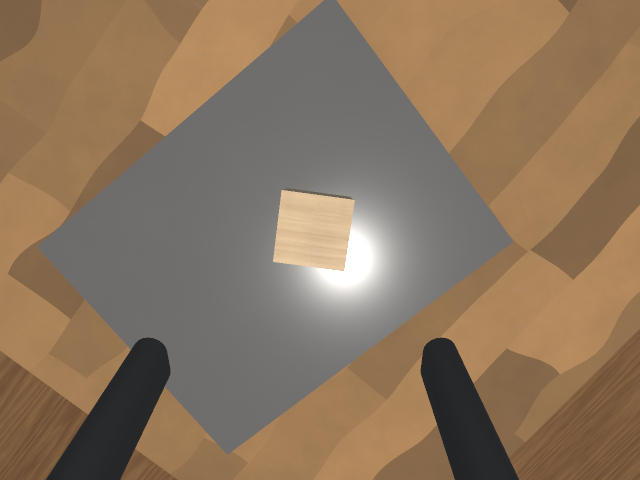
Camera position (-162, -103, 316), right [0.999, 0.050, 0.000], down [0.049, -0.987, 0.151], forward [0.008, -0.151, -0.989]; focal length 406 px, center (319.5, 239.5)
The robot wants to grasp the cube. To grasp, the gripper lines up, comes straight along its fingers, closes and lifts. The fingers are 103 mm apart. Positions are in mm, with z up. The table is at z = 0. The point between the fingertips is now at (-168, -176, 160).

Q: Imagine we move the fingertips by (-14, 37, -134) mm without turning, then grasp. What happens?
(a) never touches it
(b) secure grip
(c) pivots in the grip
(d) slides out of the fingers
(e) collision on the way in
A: b
